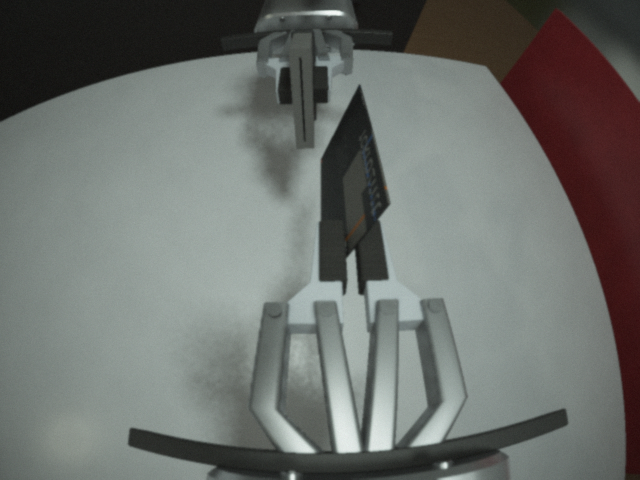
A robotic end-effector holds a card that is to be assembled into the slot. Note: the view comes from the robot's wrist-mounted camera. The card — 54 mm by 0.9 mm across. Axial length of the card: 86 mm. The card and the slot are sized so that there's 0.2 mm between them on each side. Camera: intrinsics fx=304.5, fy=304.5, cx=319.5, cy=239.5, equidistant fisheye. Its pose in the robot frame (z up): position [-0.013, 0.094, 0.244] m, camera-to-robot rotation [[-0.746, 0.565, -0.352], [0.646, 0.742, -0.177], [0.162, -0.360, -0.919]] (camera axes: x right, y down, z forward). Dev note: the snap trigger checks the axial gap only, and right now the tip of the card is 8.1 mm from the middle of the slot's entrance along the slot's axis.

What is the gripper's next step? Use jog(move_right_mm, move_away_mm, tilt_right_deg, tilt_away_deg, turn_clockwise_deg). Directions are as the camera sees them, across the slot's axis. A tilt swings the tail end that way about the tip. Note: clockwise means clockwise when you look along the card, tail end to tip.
jog(-19.6, -10.3, 0, 0, -22)
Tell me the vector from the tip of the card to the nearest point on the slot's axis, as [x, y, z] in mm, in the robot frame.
[14.3, -15.8, 6.2]
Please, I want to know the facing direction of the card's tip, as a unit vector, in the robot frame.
[-0.66, -0.70, -0.27]
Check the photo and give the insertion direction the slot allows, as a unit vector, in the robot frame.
[-0.66, -0.70, -0.28]
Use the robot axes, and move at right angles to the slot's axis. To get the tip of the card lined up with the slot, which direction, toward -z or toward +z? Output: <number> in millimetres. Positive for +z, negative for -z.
+6
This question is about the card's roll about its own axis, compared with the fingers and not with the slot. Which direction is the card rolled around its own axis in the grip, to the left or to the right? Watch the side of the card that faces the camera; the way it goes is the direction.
right
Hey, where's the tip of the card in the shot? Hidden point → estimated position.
(338, 124)
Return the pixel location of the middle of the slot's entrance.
(302, 102)
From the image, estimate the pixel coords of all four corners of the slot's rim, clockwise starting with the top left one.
(299, 59), (301, 59), (305, 140), (303, 140)
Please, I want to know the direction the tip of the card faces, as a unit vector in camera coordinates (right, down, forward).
[0.00, -0.79, 0.61]
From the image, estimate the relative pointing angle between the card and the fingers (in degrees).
0.0°
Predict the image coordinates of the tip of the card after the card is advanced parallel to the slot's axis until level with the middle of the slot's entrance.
(338, 117)
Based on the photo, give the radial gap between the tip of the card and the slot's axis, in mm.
22 mm
